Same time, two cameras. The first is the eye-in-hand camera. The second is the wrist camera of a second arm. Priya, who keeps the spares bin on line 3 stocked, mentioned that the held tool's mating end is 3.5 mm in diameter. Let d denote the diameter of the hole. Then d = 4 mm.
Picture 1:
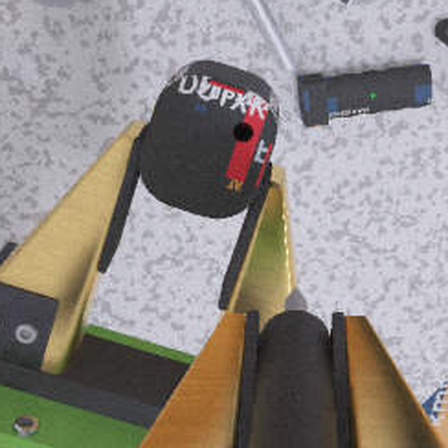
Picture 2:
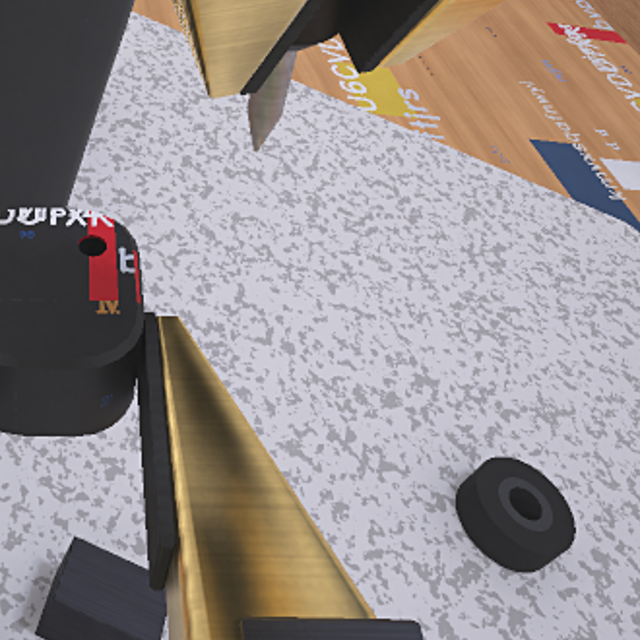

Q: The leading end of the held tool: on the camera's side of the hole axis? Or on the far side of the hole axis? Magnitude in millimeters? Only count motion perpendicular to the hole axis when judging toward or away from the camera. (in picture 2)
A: camera's side, 10.4 mm

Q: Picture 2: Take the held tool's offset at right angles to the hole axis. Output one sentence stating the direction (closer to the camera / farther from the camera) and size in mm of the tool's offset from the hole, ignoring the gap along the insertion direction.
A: The tool is 10.4 mm closer to the camera.
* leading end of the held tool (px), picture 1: [296, 288]
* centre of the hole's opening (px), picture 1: [243, 132]
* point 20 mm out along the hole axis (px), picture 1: [234, 166]
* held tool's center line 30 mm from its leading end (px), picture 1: [294, 399]
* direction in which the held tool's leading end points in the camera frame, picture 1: [0.02, -0.28, 0.96]
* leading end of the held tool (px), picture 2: [255, 150]
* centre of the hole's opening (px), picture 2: [92, 245]
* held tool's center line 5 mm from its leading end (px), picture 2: [264, 112]
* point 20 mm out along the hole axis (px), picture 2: [100, 133]
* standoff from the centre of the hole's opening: 29.3 mm
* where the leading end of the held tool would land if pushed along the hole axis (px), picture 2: [216, 327]
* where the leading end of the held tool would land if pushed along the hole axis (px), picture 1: [296, 218]

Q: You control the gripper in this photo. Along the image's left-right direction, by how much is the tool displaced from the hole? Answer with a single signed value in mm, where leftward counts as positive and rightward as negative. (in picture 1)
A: -12.0 mm
